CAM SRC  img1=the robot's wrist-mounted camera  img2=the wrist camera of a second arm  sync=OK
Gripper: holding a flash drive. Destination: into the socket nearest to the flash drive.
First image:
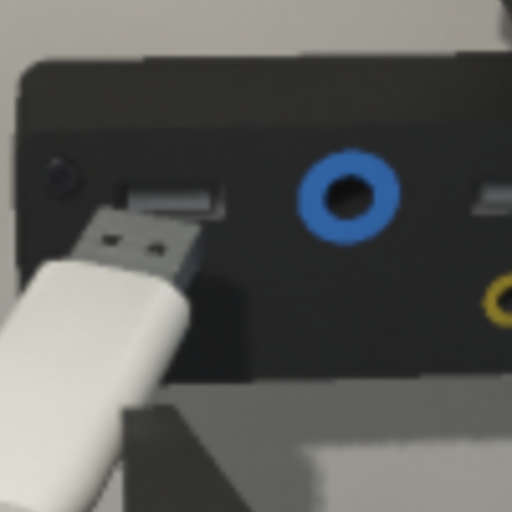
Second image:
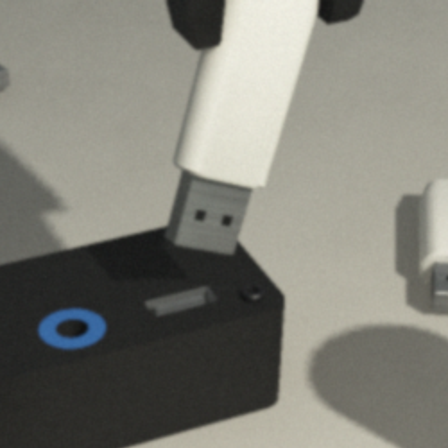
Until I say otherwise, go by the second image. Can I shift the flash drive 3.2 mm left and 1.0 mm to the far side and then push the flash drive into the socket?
Not yet. Swing the flash drive's rear end 16° left and 18° to the near side, pivoting on its tip. Then make that move, and guide it straight in.
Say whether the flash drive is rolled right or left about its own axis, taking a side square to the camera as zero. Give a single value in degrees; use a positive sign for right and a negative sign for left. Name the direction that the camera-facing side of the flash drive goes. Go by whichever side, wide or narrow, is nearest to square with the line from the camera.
+30
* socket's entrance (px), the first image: (169, 201)
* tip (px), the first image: (152, 230)
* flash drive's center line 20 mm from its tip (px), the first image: (86, 344)
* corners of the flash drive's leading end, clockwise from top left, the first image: (100, 204), (203, 223), (204, 256), (102, 237)
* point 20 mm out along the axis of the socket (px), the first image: (179, 285)
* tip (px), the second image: (198, 247)
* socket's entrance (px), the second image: (181, 301)
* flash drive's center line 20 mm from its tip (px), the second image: (232, 126)
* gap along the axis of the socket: 11.4 mm
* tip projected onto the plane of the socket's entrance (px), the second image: (198, 303)
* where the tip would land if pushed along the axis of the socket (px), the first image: (147, 186)
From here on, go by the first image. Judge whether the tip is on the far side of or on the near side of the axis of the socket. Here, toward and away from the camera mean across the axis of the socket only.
near side
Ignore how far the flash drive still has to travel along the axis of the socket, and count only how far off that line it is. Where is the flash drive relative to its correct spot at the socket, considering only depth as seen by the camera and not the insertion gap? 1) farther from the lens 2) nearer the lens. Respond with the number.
2
